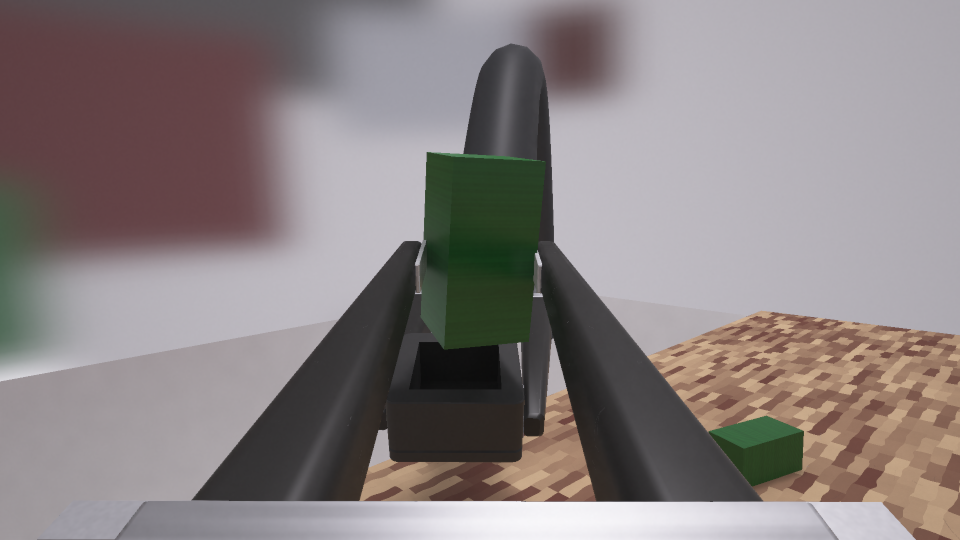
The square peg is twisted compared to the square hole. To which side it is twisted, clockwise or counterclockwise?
Counterclockwise
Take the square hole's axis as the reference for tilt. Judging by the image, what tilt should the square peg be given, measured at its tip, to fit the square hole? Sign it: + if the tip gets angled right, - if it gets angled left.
4°
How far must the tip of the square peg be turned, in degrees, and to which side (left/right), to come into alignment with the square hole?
4 degrees, right
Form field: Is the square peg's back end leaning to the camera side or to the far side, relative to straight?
The back end leans 7° to the far side.
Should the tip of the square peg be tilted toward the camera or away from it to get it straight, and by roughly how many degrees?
Away from the camera, 7°
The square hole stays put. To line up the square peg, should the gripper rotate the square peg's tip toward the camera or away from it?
Rotate the tip 7° away from the camera.
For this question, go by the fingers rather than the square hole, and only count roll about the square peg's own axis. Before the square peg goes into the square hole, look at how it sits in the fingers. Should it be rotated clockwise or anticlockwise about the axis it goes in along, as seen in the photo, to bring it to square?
It should be rotated clockwise.
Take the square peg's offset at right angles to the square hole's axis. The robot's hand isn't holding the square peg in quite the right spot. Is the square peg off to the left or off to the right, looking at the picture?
It's off to the right.
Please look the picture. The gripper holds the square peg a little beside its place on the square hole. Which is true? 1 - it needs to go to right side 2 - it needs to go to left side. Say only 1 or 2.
2
